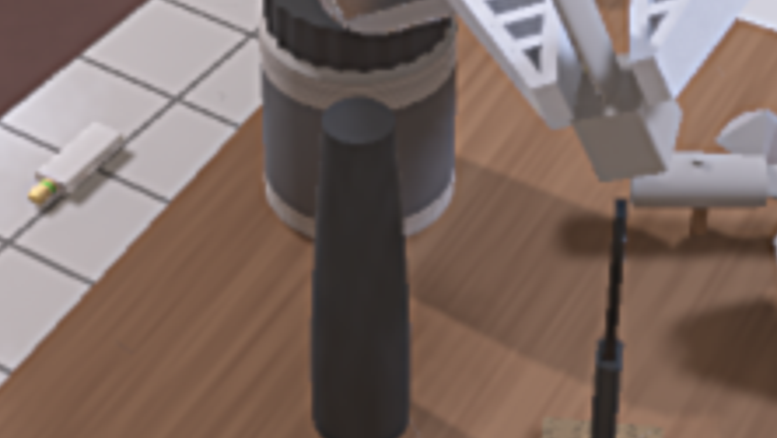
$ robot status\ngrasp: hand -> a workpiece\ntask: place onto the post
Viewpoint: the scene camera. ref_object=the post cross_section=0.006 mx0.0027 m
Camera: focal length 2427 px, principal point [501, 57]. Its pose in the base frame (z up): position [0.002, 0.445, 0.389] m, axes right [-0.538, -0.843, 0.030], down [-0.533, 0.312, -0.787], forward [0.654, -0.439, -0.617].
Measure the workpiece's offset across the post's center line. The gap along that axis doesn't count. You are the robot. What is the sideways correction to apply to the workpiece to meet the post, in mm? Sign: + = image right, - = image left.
-2.8 mm

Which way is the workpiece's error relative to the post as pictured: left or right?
Right

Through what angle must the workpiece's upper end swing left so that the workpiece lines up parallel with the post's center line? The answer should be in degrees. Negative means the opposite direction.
-24

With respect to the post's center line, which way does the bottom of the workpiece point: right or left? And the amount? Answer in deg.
Right, 24 degrees

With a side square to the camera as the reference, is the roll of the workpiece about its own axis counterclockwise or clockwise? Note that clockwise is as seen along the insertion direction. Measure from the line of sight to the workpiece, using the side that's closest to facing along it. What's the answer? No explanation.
Clockwise

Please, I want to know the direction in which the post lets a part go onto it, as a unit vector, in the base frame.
[0.00, 0.00, -1.00]

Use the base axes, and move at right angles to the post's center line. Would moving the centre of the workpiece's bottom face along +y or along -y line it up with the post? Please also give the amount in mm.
+y, 2.6 mm

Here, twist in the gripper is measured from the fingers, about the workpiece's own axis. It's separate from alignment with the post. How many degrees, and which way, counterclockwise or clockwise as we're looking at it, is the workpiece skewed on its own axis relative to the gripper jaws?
7 degrees clockwise

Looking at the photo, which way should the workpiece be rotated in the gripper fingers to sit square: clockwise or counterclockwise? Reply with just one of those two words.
counterclockwise

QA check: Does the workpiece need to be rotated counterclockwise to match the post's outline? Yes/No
Yes

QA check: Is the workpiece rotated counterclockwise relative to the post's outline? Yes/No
No

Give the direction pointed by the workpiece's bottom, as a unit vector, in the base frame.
[-0.24, -0.32, -0.92]

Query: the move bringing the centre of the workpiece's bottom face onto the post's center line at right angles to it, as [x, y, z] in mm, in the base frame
[1.3, 2.6, 0.0]
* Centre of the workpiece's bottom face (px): [641, 147]
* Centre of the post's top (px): [621, 207]
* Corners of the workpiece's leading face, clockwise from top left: [614, 122], [683, 111], [668, 173], [598, 184]
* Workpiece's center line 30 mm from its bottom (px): [584, 27]
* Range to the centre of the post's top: 47.0 cm
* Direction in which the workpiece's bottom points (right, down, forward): [0.37, 0.75, 0.55]
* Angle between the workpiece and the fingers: 90 degrees
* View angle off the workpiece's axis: 53 degrees
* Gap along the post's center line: 15.0 mm
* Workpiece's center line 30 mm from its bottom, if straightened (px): [651, 21]
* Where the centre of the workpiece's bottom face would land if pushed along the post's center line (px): [636, 206]
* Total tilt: 24 degrees
